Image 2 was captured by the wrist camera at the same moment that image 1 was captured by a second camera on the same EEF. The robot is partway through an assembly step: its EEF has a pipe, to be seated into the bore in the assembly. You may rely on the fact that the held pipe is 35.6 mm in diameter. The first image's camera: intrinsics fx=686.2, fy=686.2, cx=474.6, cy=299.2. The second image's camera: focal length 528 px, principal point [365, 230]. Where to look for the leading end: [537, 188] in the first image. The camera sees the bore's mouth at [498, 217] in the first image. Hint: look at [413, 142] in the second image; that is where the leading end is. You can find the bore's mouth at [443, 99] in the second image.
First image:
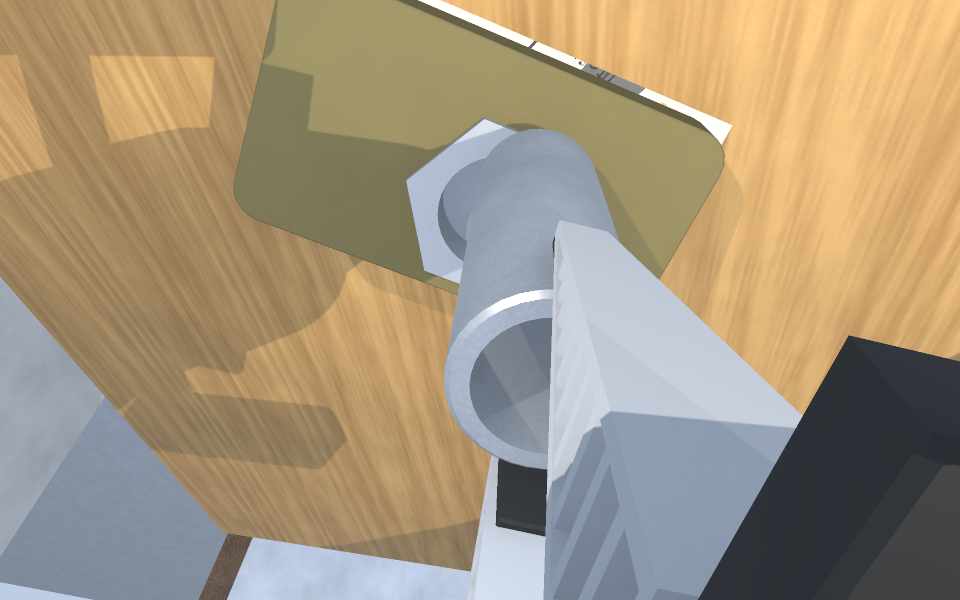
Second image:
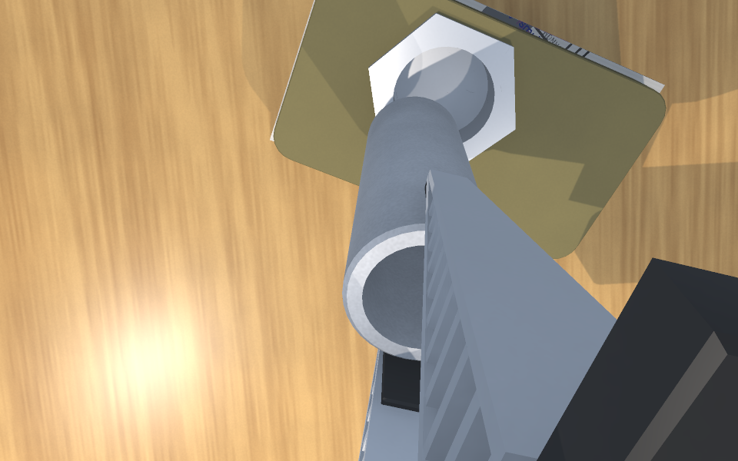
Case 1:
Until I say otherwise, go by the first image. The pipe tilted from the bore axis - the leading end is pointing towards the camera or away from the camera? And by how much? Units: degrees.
0°
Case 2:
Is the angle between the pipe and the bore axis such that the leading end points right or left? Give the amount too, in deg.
0°
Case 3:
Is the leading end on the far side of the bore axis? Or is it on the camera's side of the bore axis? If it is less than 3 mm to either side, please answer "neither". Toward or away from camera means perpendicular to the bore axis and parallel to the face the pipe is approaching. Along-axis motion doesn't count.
Camera's side
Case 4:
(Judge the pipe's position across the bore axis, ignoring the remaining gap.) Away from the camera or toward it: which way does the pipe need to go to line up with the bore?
away
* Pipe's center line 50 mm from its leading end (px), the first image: [541, 254]
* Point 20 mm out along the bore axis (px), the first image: [496, 240]
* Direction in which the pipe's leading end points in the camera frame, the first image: [0.06, -0.46, 0.89]
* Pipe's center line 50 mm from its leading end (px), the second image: [417, 194]
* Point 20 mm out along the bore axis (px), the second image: [447, 112]
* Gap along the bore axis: 12.0 mm
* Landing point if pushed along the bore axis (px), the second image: [412, 133]
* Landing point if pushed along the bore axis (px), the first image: [536, 176]
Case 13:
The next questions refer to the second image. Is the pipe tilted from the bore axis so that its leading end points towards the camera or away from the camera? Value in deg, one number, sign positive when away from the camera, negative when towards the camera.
0
